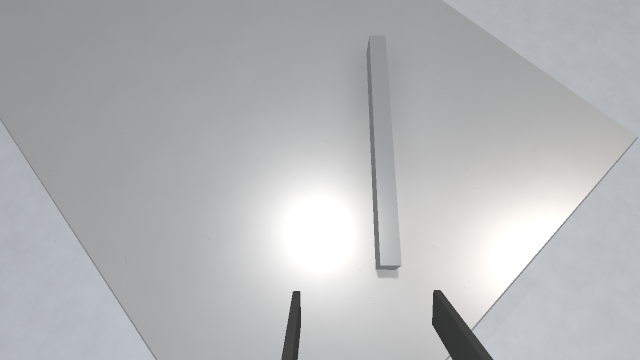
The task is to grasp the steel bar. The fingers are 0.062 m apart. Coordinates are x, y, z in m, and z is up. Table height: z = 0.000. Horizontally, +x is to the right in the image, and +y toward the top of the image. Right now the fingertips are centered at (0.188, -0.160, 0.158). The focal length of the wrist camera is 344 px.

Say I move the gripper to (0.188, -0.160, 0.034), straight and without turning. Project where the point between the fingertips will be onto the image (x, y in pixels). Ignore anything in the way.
(347, 312)

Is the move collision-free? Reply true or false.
true

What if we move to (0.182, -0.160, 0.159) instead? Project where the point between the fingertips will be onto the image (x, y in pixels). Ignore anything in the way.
(354, 307)

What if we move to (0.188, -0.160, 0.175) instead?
(371, 305)
